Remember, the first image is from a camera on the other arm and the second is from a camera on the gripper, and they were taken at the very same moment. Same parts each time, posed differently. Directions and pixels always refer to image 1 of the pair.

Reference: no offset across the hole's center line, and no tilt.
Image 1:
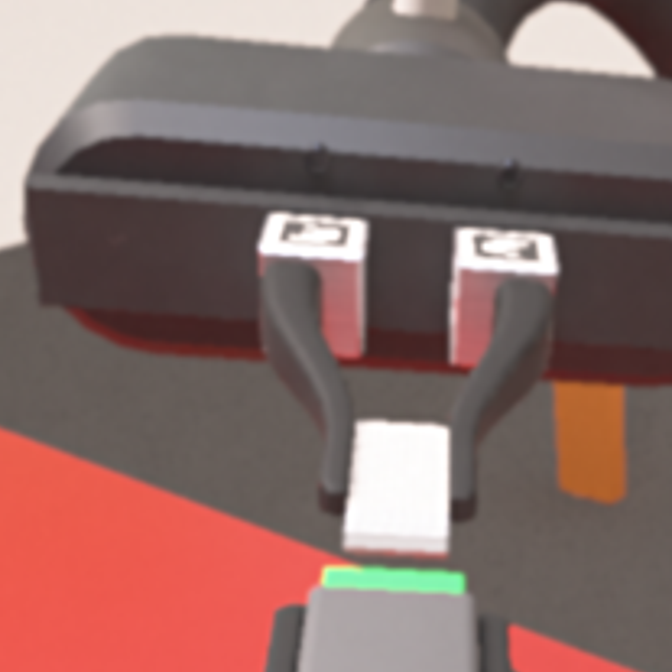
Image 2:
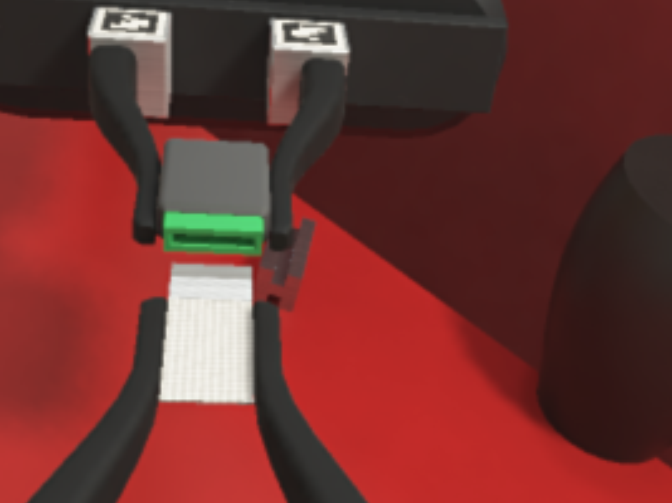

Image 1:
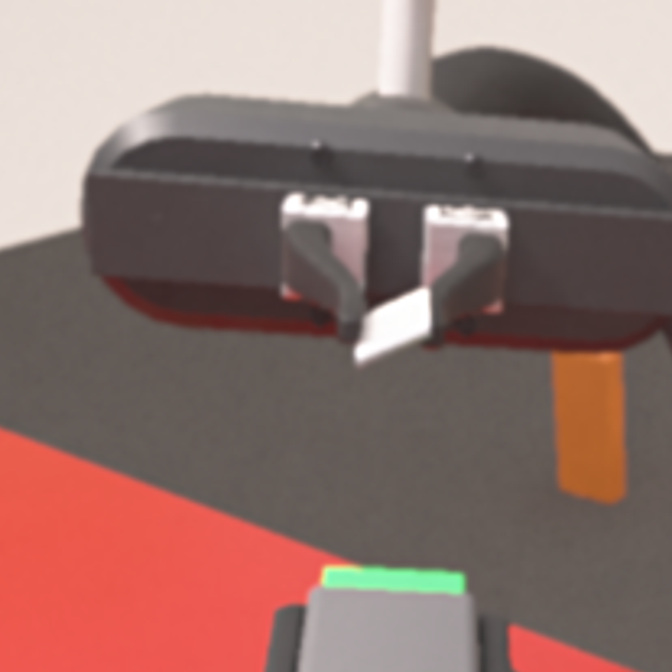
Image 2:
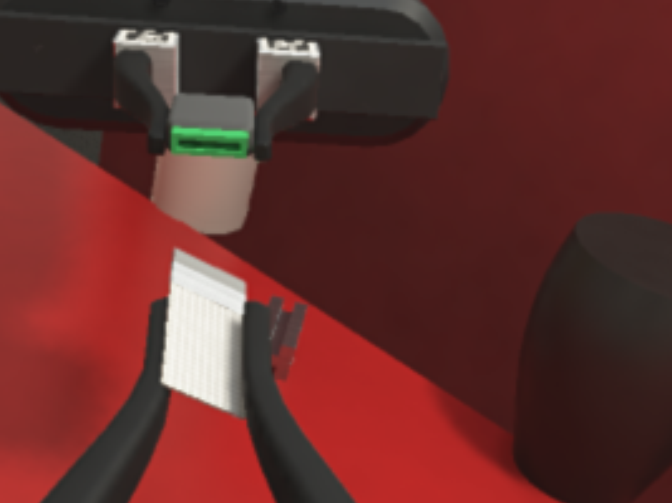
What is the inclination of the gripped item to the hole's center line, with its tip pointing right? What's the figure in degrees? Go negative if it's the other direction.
0.5

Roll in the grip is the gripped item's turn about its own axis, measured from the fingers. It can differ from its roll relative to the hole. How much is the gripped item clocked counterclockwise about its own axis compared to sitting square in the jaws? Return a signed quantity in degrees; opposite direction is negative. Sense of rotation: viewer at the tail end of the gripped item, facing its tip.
-27.3

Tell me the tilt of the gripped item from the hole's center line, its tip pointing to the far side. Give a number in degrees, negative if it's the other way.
-10.0
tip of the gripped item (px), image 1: (393, 350)
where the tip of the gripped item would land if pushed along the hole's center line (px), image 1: (376, 586)

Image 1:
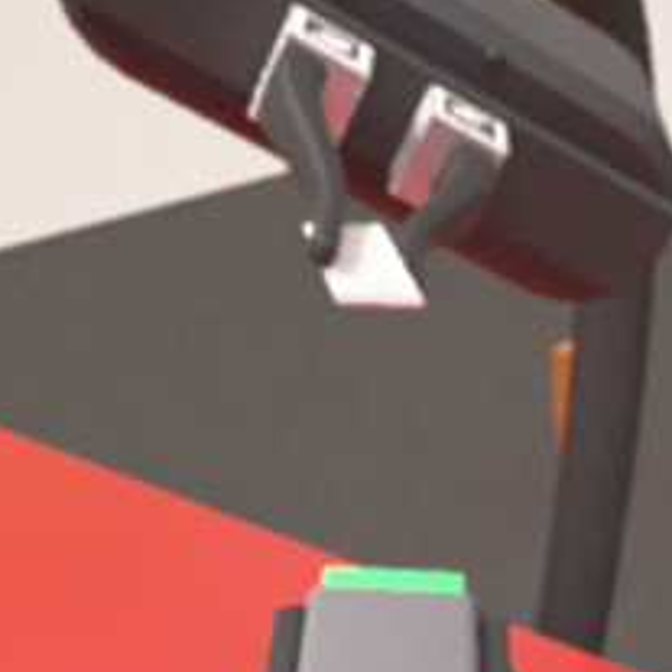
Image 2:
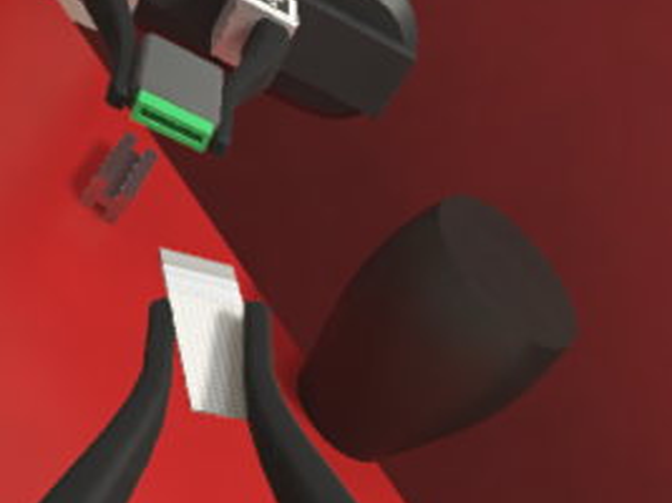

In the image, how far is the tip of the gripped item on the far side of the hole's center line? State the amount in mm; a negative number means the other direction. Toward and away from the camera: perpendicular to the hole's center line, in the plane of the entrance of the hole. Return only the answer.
-10.8

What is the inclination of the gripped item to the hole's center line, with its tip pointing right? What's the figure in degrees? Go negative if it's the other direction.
13.0

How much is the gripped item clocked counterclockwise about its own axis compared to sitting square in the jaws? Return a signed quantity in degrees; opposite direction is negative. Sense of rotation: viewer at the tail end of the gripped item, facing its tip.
-23.2
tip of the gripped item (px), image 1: (382, 305)
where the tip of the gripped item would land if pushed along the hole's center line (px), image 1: (363, 507)

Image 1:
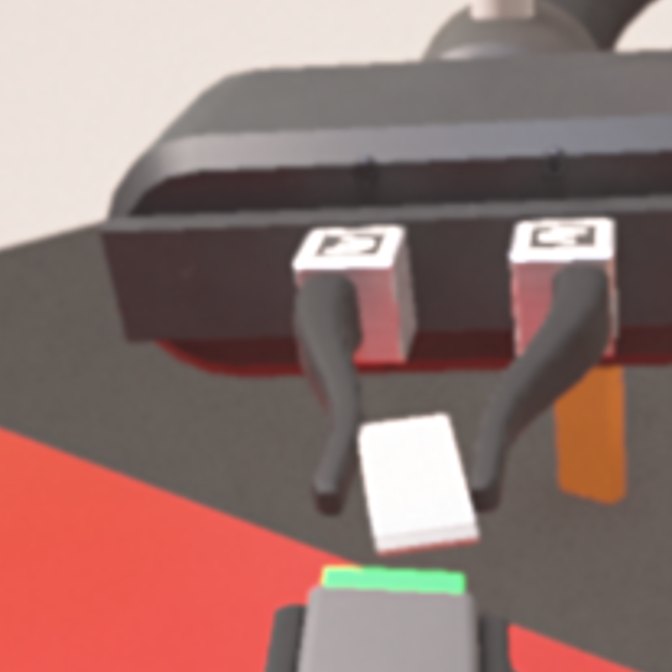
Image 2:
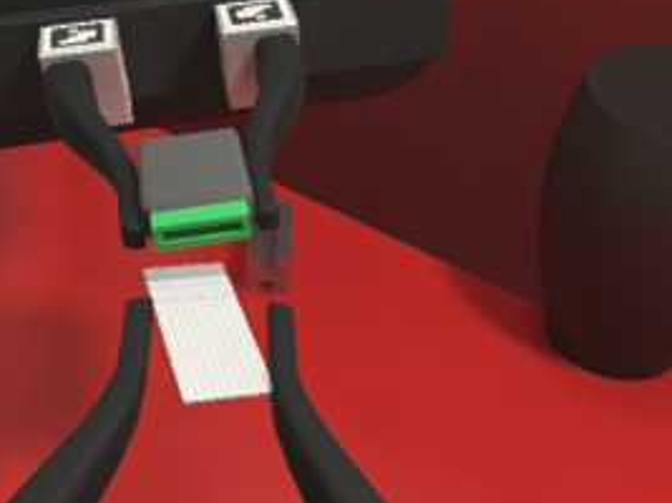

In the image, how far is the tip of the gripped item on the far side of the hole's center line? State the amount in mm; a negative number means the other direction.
0.1

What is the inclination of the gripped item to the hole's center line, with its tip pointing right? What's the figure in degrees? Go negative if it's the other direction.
6.8

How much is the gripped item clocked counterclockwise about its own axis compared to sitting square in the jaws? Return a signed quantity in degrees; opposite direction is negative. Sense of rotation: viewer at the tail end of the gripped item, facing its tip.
0.1
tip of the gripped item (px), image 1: (428, 546)
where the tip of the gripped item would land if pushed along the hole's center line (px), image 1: (427, 589)

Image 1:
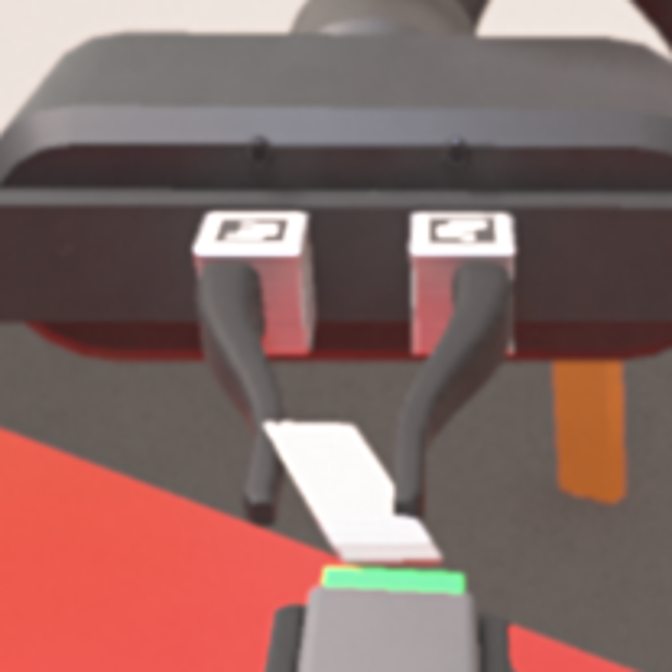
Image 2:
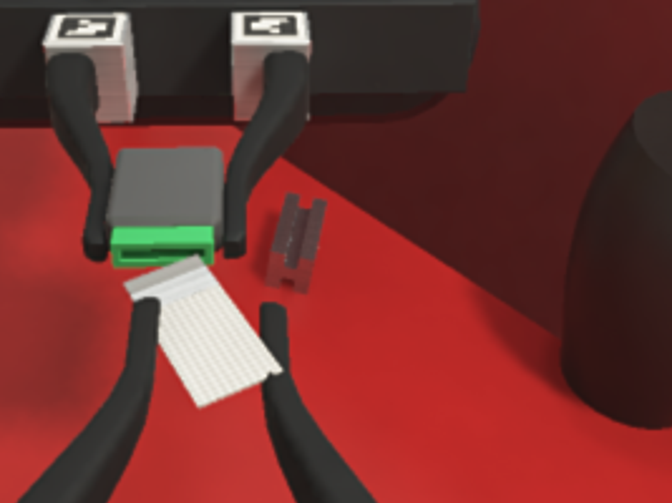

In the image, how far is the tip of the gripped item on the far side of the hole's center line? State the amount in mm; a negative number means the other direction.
-0.4

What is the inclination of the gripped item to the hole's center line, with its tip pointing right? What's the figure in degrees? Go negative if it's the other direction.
21.9

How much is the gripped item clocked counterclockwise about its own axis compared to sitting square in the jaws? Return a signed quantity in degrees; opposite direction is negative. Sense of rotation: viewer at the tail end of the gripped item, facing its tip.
14.7

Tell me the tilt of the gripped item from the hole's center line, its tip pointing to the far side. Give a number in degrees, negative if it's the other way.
2.5
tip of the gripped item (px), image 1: (394, 562)
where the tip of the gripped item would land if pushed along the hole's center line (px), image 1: (393, 584)
